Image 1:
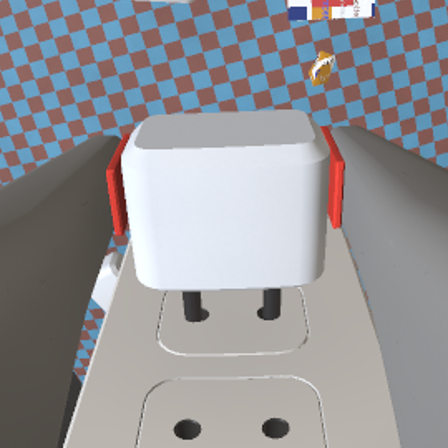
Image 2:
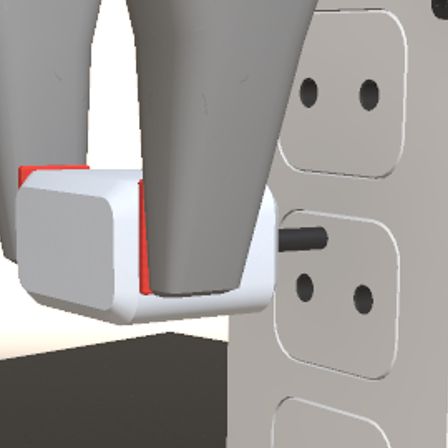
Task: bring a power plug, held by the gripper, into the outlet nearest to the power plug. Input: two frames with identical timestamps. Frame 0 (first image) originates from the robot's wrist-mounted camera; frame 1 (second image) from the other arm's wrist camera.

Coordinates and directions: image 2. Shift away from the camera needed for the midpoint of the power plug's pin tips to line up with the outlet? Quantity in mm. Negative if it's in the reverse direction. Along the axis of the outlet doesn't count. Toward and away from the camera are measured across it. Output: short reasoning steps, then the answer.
Image 2: tip at (292, 233), outlet at (333, 293)
Image 1: tip at (232, 317), outlet at (233, 314)
Let g be the gap along the axis, d the offset away from image 2's camera, and s the offset downward in image 2
s ≈ -12.6 mm
In image 2 it looks 6.9 mm out along the axis: 0.78 g + 0.63 d + 0.02 s = 6.9
In image 1 it looks -0.1 mm across the axis (right is positive): 0.99 d - 0.13 s = -0.1
Solving: g = 10.6 mm, d = -1.8 mm
=> 1.8
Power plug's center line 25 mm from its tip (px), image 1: (229, 235)
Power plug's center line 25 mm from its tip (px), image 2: (186, 239)
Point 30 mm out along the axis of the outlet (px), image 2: (211, 304)
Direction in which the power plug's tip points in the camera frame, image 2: [0.76, -0.11, 0.64]
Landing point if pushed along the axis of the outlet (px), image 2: (334, 231)
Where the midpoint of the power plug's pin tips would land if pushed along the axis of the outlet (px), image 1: (233, 345)
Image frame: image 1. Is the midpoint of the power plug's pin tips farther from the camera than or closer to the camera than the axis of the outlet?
Closer
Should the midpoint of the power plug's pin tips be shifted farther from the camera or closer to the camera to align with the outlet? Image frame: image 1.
Farther
